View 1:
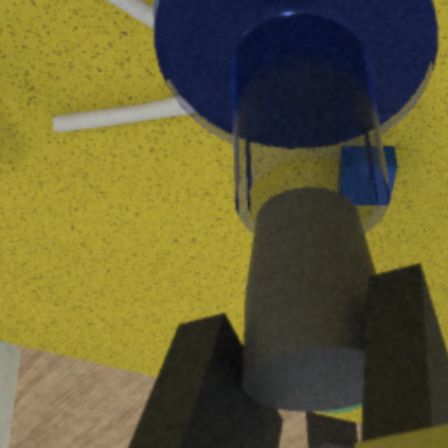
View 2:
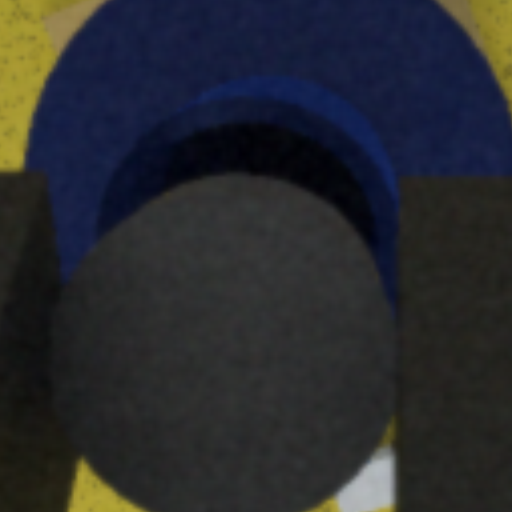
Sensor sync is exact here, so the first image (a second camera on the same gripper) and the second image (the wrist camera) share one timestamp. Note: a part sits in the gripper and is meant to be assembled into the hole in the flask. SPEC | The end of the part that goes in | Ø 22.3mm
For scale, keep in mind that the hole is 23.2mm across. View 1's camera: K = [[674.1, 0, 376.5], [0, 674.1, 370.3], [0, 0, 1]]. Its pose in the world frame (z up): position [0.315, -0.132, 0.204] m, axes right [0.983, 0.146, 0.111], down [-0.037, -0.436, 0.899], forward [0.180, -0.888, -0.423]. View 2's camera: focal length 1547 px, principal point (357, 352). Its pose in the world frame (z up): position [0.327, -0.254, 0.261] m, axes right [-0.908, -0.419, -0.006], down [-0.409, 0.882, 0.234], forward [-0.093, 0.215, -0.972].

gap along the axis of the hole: 5 mm
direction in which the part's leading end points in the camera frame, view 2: [0.00, -0.23, 0.97]
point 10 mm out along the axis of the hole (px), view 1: (317, 249)
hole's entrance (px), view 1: (313, 203)
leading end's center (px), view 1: (308, 221)
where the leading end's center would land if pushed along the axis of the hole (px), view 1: (306, 198)

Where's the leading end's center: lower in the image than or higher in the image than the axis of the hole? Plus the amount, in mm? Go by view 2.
lower, 2 mm

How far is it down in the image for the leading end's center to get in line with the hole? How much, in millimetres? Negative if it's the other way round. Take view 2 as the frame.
-2
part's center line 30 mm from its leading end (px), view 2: (225, 363)
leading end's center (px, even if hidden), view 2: (252, 280)
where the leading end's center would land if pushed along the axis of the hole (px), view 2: (256, 270)
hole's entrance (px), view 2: (248, 251)
